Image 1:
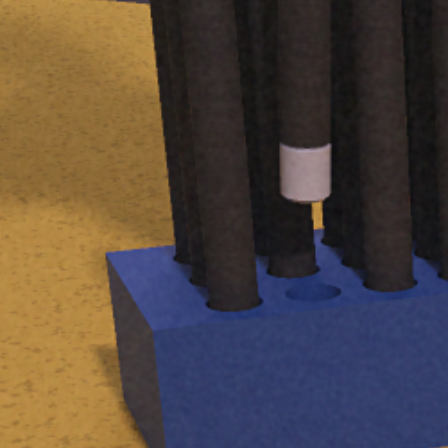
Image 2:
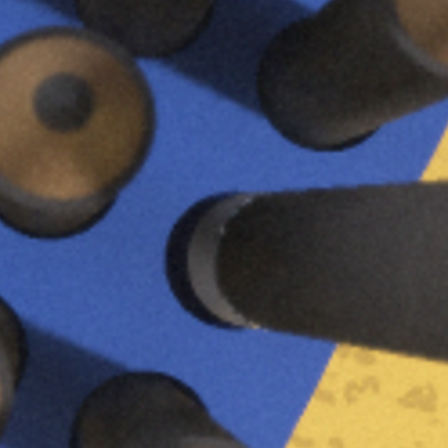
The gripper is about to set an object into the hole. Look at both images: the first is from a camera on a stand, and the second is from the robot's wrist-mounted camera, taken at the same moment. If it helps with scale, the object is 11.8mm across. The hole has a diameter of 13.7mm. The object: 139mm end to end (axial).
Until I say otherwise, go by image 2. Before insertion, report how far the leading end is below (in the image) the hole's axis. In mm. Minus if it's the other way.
0.0
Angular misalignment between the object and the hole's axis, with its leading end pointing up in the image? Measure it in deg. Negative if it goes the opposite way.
1
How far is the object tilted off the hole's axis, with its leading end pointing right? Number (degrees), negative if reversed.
-6
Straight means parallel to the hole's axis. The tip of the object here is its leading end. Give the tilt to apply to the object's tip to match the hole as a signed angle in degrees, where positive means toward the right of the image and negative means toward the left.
+6°
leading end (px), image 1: (305, 195)
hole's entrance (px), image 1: (313, 292)
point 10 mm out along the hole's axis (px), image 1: (310, 253)
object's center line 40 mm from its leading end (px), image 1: (304, 28)
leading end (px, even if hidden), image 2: (253, 259)
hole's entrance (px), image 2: (235, 260)
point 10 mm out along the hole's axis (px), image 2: (244, 259)
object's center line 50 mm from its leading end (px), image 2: (398, 268)
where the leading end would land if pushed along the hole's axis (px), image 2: (231, 260)
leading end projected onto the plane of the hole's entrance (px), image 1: (312, 292)
